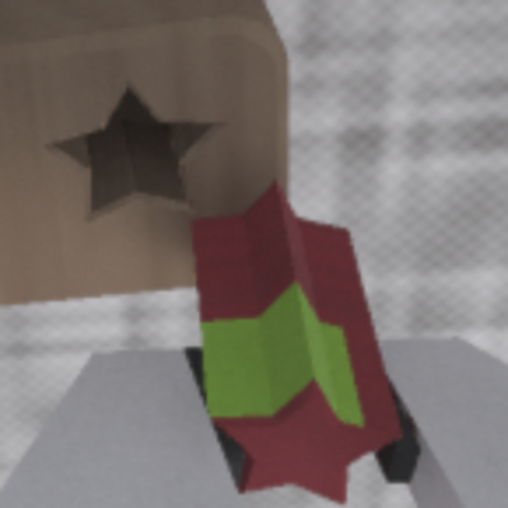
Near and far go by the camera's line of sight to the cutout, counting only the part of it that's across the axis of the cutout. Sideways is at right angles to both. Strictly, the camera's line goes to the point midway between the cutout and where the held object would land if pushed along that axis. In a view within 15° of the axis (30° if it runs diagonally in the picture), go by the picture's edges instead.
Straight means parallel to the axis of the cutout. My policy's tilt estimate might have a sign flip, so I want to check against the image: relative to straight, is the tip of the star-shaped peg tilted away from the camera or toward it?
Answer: The tip is tilted away from the camera.
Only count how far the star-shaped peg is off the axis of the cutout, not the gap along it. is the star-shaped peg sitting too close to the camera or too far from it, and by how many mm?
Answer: too far from the camera, 12.8 mm
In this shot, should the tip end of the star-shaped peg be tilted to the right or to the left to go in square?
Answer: It should be tilted to the left.
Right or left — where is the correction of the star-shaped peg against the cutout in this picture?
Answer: Left
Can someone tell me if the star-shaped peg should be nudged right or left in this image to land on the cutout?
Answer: It should be nudged left.
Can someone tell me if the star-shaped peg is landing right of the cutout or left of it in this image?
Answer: It's landing right of it.
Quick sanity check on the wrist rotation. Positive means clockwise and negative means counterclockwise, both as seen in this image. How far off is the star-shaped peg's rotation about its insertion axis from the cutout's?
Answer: 8°
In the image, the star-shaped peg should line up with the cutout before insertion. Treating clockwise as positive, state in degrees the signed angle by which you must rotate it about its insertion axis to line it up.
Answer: -8°
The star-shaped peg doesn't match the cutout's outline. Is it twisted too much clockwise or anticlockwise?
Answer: clockwise
